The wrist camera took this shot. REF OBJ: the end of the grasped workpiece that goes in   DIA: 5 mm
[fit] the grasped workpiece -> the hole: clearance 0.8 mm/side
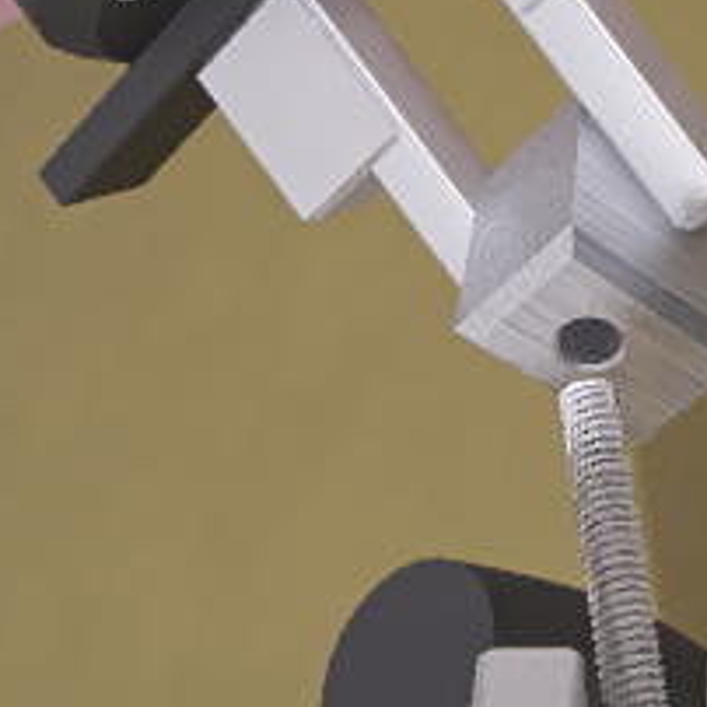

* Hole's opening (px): (589, 344)
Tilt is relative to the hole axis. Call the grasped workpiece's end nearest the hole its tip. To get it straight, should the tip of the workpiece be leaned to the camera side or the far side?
Lean it 17.5° to the far side.
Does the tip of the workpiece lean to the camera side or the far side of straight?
It leans to the camera side, by 17.5°.
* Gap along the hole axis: 23.3 mm
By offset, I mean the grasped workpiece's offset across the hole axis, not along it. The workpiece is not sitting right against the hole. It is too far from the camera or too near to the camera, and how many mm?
Too near to the camera, by 15.8 mm.
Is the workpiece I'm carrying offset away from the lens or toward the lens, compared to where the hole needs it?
It's offset toward the lens.
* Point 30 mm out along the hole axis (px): (574, 577)
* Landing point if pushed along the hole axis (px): (599, 223)
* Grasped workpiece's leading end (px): (588, 392)
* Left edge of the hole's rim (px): (557, 343)
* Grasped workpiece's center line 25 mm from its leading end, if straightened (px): (573, 638)
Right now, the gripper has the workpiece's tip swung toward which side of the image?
Left
